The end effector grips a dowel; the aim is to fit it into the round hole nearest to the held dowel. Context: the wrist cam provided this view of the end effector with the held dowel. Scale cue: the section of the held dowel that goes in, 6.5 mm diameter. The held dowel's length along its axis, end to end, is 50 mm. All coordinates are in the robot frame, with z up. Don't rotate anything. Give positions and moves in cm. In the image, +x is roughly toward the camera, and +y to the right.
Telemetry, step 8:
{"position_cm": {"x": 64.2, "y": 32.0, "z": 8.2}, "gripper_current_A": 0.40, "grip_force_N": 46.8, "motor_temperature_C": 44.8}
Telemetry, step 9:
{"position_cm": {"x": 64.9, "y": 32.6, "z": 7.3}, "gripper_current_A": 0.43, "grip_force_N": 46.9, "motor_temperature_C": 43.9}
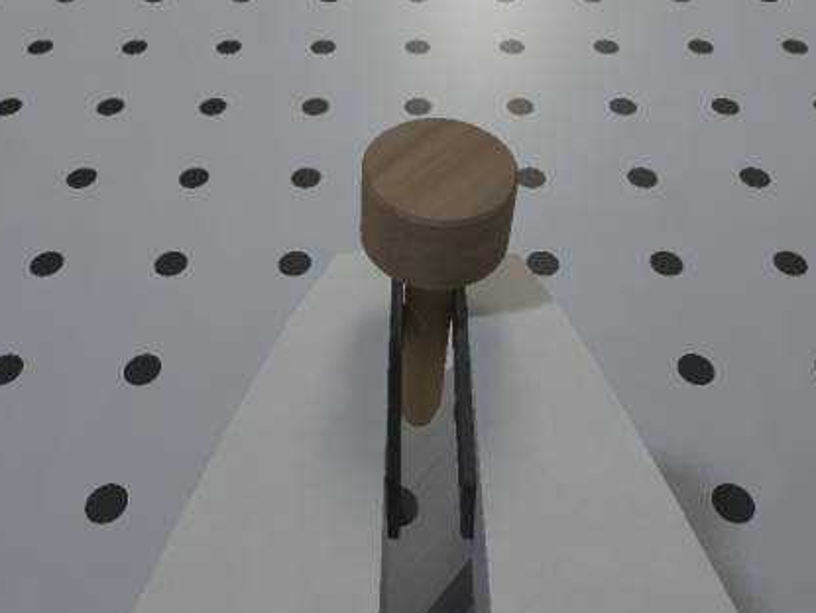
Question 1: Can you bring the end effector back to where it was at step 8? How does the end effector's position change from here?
{"x": -0.7, "y": -0.6, "z": 0.9}

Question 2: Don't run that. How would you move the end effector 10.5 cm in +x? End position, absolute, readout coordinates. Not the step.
{"x": 75.4, "y": 32.6, "z": 7.3}

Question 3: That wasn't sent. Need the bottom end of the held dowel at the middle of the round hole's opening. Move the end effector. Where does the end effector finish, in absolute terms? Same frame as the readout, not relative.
{"x": 64.7, "y": 32.3, "z": 4.4}
